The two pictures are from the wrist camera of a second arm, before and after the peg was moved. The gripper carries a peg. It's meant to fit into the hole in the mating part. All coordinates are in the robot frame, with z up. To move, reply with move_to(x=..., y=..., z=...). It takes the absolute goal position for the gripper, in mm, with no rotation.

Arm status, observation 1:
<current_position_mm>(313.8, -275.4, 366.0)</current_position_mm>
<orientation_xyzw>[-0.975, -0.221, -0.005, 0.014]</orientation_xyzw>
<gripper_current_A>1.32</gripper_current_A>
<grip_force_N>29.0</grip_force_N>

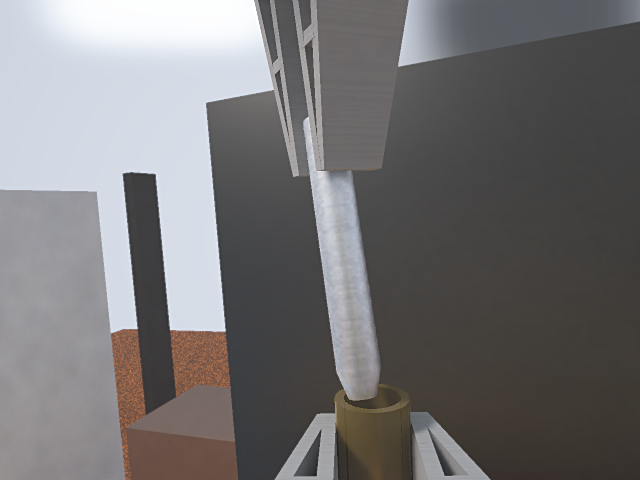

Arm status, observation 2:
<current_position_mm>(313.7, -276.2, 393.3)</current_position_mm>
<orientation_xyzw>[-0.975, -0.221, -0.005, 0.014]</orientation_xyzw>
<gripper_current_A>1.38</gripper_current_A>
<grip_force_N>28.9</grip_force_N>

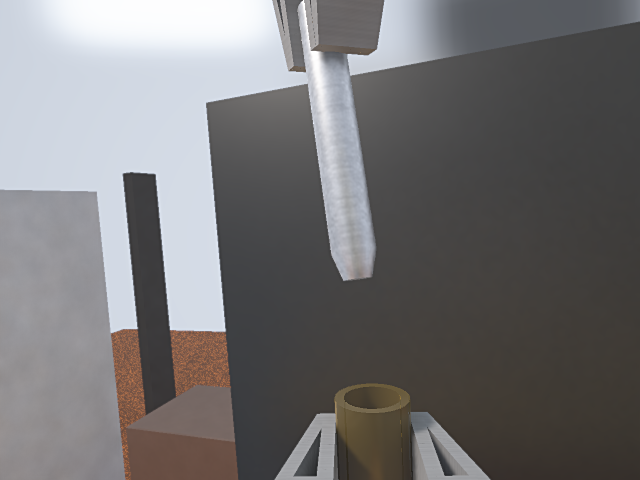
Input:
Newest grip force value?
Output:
28.9 N
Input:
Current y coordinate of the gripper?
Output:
-276.2
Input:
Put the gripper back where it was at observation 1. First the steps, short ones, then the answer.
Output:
Now at (313.7, -276.2, 393.3)
Move by (0.1, 0.8, -27.3)
x: 313.7 + 0.1 = 313.8
y: -276.2 + 0.8 = -275.4
z: 393.3 - 27.3 = 366.0
So: move_to(x=313.8, y=-275.4, z=366.0)
